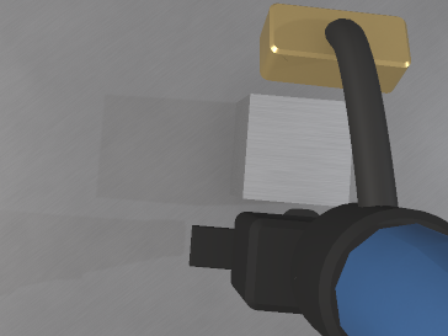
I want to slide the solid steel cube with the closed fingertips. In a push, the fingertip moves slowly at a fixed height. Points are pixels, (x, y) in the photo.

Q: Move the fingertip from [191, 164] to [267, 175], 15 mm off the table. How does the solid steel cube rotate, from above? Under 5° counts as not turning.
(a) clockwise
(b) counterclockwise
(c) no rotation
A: b
